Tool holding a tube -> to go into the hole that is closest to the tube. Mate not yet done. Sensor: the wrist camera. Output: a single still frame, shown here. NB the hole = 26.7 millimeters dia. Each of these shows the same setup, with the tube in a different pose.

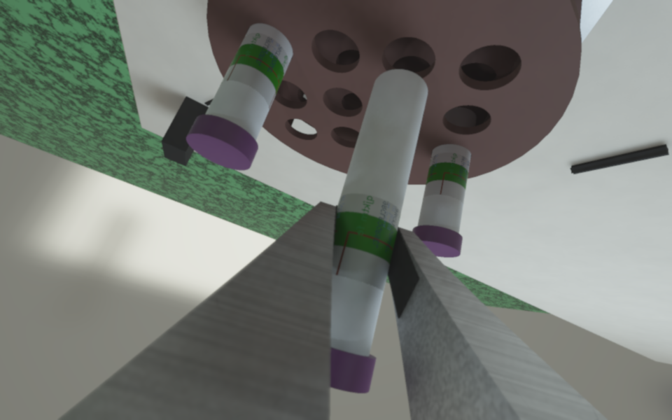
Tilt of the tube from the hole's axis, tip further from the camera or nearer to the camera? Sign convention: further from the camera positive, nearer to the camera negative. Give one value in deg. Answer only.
0.0
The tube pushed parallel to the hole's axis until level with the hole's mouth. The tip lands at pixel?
(408,60)
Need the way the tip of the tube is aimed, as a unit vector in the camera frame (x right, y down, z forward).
[0.27, -0.91, 0.32]

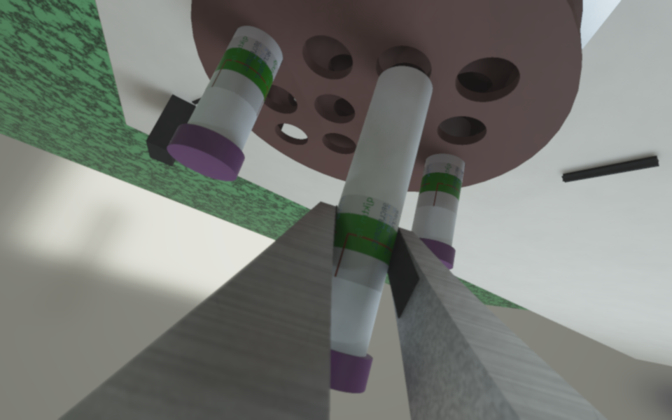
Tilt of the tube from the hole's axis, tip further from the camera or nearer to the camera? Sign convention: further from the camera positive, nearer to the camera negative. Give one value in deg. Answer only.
-2.2
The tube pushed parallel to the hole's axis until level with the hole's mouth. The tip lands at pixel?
(408,71)
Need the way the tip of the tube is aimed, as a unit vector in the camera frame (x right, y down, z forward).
[0.29, -0.91, 0.28]

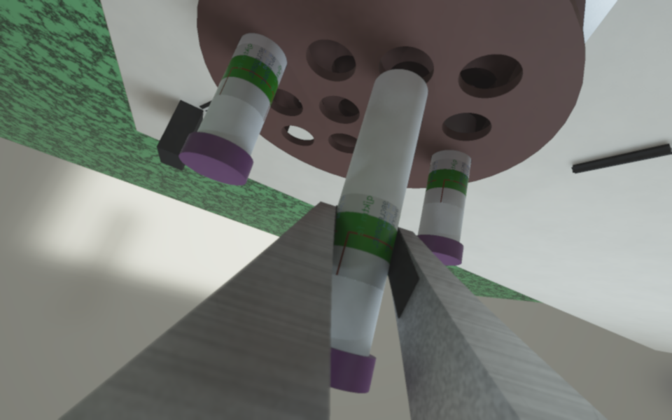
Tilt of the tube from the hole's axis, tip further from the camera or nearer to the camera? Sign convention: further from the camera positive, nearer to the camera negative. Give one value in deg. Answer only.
1.2
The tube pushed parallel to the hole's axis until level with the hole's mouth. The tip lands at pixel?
(404,72)
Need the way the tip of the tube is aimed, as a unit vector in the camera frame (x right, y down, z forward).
[0.27, -0.91, 0.32]

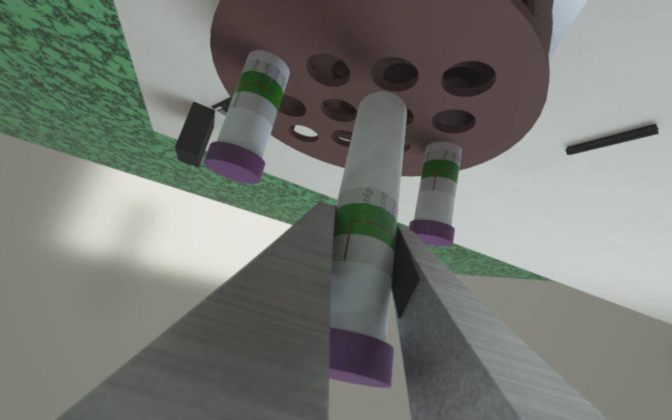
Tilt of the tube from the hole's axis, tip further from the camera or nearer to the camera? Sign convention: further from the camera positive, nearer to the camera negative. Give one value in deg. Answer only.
18.5
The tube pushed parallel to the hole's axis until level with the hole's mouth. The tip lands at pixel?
(389,77)
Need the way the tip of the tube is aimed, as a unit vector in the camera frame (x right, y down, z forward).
[0.19, -0.82, 0.55]

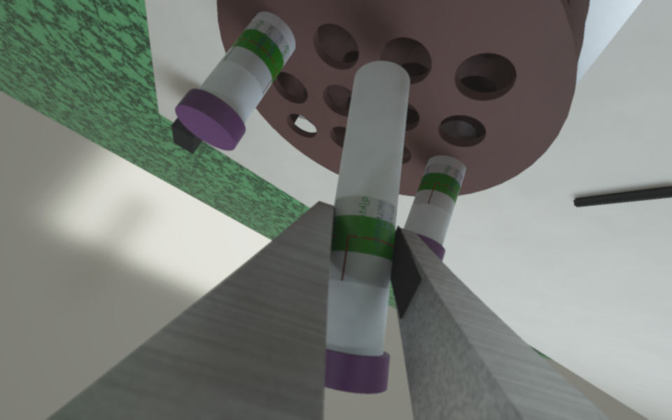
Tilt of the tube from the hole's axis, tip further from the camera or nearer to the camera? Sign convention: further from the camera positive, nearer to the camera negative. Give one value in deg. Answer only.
-3.2
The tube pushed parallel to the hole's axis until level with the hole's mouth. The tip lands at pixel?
(395,53)
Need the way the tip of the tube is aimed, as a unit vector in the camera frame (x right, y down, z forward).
[0.15, -0.95, 0.28]

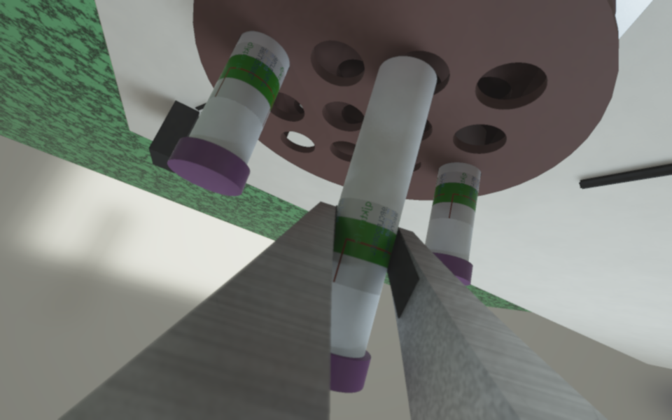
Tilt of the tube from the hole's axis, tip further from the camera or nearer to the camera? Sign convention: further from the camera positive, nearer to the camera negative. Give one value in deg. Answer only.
-8.5
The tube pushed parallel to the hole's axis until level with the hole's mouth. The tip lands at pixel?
(408,72)
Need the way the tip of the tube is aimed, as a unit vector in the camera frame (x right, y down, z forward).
[0.29, -0.94, 0.17]

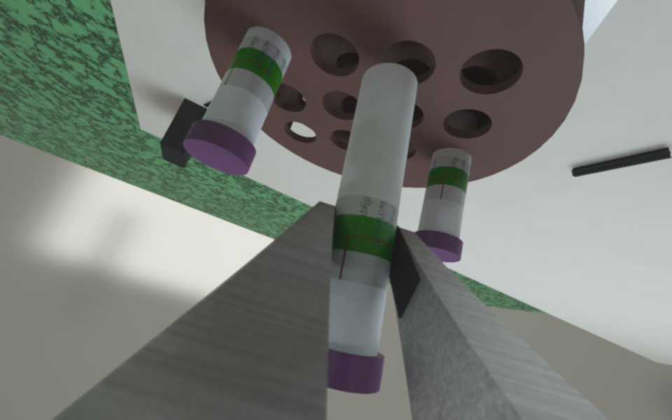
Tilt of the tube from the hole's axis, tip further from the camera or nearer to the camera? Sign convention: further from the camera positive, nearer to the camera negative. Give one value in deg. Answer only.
-2.5
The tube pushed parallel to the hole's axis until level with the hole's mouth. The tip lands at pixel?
(396,58)
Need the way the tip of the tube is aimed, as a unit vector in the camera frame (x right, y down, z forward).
[0.20, -0.94, 0.28]

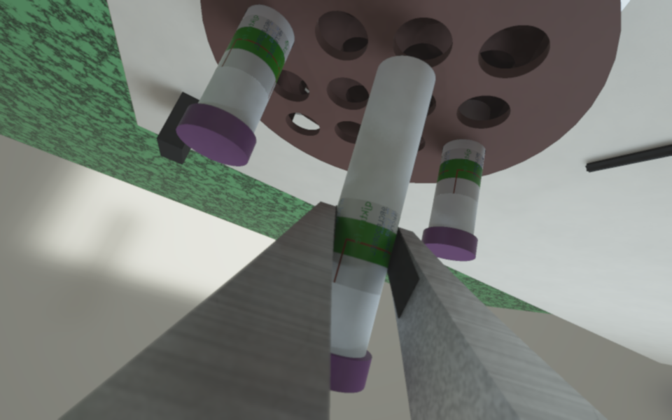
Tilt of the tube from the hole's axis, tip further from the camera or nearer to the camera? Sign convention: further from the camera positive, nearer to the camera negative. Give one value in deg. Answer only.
-8.7
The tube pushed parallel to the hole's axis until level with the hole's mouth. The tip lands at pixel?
(413,48)
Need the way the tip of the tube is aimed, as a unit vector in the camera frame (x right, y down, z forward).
[0.28, -0.94, 0.17]
